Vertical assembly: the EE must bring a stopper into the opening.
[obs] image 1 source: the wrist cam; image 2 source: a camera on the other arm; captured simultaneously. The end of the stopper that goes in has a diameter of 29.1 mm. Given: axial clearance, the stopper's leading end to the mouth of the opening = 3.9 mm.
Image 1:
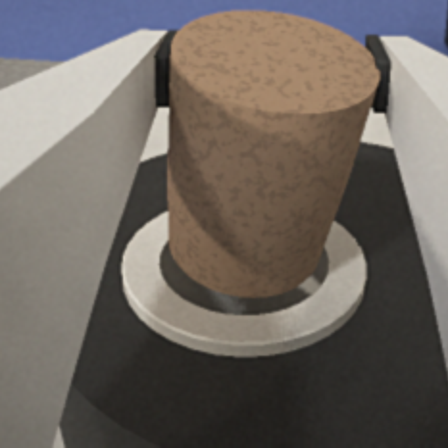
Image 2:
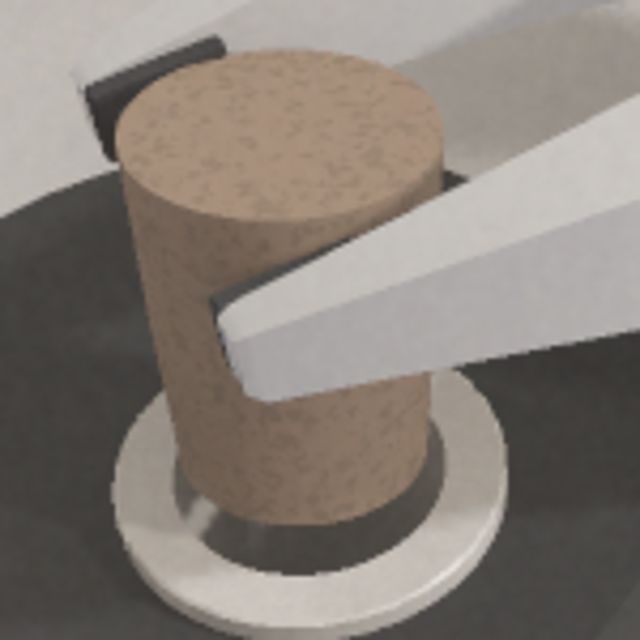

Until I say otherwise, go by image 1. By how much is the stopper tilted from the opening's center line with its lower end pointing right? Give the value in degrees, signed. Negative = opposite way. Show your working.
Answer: Lower end at (244, 241)
30 mm back along its center line: (269, 98)
If it were straight, that would be at (247, 85)
The difference has a component of 22.0 px right
At about 6.53 px/mm, that's 22.0 / 6.53 = 3.4 mm
Its top leans asin(3.4 / 30) = 7° that way, so its lower end points left
Final answer: -7
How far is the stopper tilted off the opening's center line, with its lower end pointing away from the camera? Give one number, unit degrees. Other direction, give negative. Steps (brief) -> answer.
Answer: If it were straight, the stopper would be seen about 54° from end-on
It's seen about 47° from end-on
Its top leans 54 - 47 = 7° towards the camera, so its lower end points away from the camera
Final answer: 7
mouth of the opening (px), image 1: (244, 259)
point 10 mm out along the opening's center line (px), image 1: (245, 213)
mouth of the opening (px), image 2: (309, 468)
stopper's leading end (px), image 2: (303, 445)
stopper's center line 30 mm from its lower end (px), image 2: (285, 199)
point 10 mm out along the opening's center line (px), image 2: (298, 404)
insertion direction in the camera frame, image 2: [0.04, 0.55, 0.83]
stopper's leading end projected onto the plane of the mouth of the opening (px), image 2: (308, 469)
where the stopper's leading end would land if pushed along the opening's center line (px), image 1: (244, 258)
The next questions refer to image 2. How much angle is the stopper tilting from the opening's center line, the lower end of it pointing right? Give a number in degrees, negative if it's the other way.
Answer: -5
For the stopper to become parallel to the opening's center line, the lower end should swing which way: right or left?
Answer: right
